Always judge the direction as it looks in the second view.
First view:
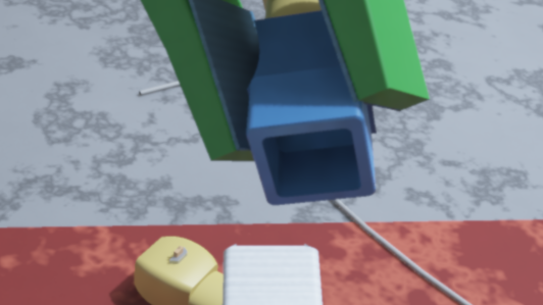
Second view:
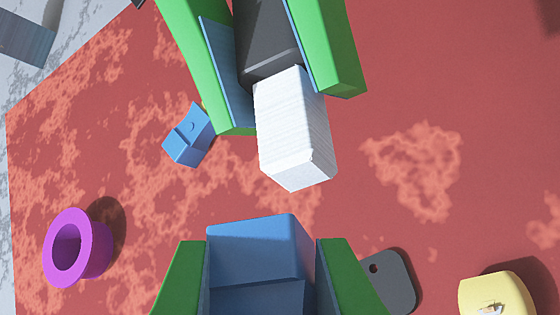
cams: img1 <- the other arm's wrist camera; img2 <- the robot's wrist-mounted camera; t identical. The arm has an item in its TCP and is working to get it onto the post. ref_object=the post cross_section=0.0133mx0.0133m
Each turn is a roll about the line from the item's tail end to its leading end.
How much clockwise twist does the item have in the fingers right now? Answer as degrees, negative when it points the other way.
-19.8
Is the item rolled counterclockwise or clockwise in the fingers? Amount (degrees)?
counterclockwise, 19.8°
